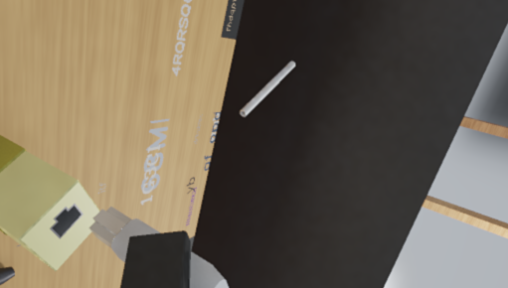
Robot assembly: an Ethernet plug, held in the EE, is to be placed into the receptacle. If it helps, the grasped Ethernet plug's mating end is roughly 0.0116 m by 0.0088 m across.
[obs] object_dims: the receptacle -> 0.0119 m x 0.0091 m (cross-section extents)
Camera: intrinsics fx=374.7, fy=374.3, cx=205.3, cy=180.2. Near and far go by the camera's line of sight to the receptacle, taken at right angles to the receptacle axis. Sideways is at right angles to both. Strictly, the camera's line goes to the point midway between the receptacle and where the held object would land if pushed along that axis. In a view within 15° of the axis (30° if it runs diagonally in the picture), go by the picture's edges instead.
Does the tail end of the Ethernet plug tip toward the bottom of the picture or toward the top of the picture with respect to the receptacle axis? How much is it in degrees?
2 deg down
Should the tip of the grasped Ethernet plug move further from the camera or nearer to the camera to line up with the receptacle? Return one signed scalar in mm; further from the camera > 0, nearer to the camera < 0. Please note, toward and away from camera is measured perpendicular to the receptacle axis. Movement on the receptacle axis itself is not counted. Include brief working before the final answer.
Tip at [103, 221], receptacle at [67, 221]
Gap along the axis ≈ 13.8 mm
Pushed straight in, it lands at [79, 207]
Its miss has a component of 2.1 px further from the camera
Scale that way ≈ 1.74 px/mm
Offset = 2.1 / 1.74 = 1.2 mm
So: -1.2
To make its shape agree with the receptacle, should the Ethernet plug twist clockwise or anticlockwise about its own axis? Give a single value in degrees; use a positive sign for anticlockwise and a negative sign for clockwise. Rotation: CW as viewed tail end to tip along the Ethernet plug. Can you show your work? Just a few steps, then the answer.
Across its tip, its midline runs from [92, 232] to [114, 210]
Matched to the receptacle, that would run from [92, 232] to [113, 210]
So it's rolled about 1° clockwise
So: 1
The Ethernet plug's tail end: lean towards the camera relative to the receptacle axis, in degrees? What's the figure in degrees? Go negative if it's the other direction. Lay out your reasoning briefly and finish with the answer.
Tip at [103, 221]
30 mm back along its center line: [157, 258]
If it were straight, that would be at [162, 257]
The difference has a component of 3.2 px nearer to the camera
At about 1.38 px/mm, that's 3.2 / 1.38 = 2.3 mm
Its tail end leans asin(2.3 / 30) = 4° that way, so its tip points further from the camera
So: 4
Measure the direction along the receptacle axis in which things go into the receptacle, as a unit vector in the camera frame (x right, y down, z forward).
[-0.81, -0.37, 0.46]
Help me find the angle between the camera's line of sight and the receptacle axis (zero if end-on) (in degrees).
48
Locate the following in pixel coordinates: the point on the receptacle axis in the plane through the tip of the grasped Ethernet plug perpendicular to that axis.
[90, 236]
